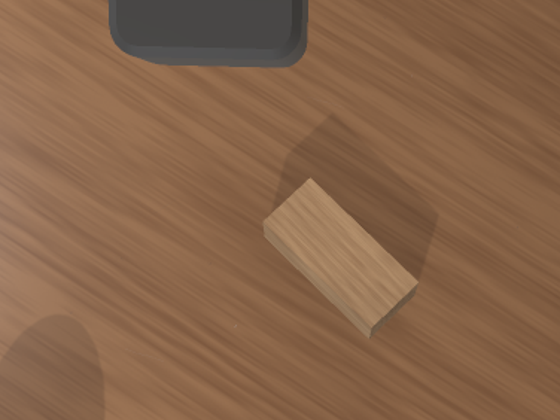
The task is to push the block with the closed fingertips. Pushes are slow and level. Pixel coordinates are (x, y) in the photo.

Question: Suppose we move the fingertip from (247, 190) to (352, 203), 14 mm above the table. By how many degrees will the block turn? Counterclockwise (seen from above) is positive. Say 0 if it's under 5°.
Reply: -42

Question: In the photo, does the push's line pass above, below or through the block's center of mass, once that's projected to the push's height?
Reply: Above it

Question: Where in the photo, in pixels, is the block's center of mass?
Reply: (339, 259)

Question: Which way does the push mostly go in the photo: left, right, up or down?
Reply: right
